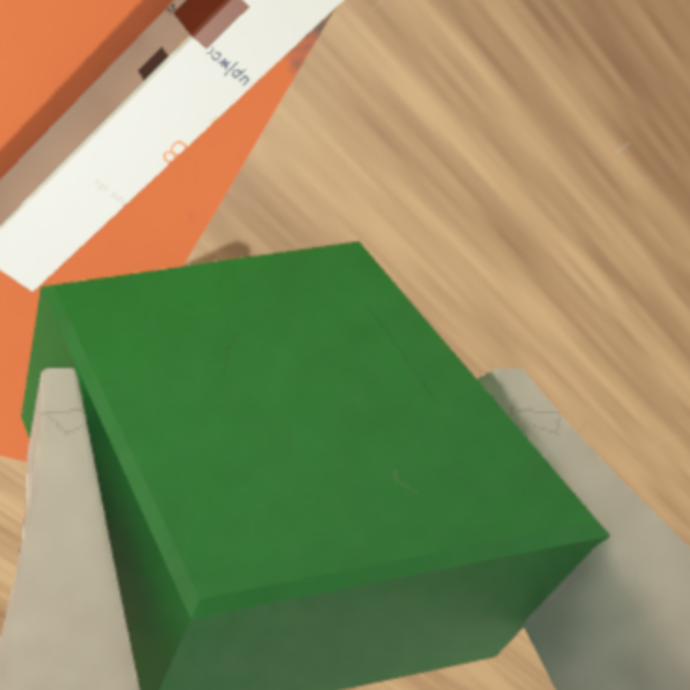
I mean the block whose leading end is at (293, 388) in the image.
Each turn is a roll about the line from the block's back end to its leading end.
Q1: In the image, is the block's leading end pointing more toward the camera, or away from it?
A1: Toward
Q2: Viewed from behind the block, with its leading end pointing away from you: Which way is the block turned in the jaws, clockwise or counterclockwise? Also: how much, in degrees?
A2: Clockwise, 11°
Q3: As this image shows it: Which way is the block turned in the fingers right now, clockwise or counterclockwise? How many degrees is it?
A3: Counterclockwise, 11°
